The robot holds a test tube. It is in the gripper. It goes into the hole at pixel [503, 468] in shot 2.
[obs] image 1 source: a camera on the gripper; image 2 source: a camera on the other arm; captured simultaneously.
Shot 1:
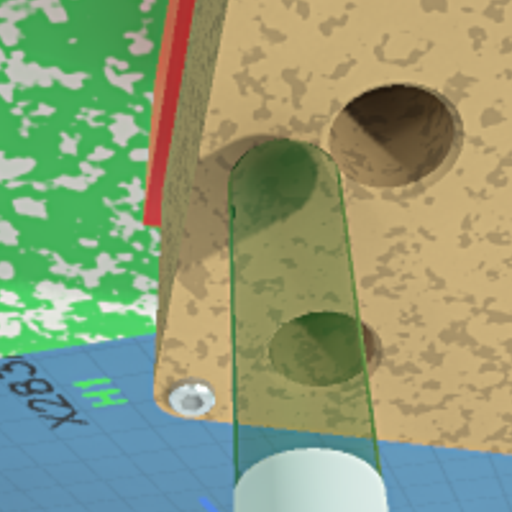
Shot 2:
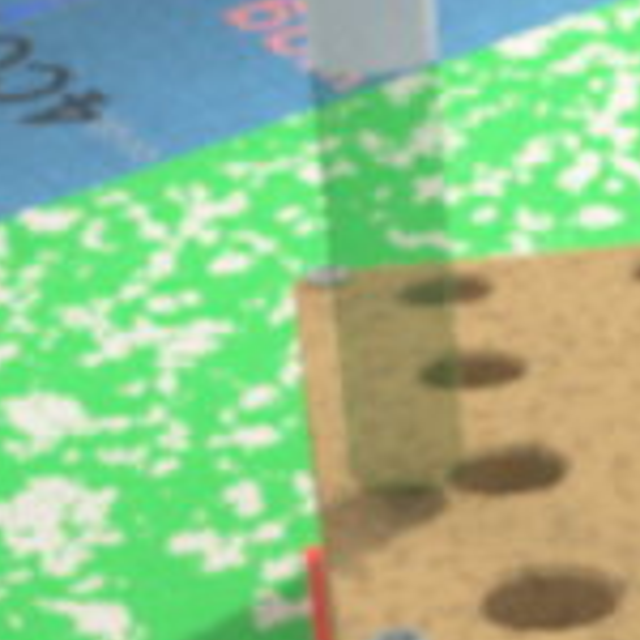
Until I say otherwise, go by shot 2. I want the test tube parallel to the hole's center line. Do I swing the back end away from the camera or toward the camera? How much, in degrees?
0 degrees
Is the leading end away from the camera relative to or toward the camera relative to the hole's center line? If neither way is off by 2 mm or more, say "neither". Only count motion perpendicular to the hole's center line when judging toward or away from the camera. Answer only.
toward
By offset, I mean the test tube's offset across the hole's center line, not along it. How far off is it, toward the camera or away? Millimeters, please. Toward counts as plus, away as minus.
+6 mm
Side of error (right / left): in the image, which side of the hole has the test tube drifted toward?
Left
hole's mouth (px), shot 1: (392, 143)
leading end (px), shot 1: (284, 180)
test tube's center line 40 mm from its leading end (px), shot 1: (304, 444)
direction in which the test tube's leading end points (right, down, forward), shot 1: [0.02, -0.68, 0.73]
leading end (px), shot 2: (408, 477)
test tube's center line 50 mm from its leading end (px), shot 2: (370, 18)
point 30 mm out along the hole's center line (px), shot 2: (489, 213)
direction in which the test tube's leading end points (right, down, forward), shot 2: [0.05, 0.85, 0.52]
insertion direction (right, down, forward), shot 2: [0.05, 0.85, 0.52]
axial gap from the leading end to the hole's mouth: 2 mm
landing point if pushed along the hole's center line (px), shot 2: (409, 496)
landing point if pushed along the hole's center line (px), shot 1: (283, 168)
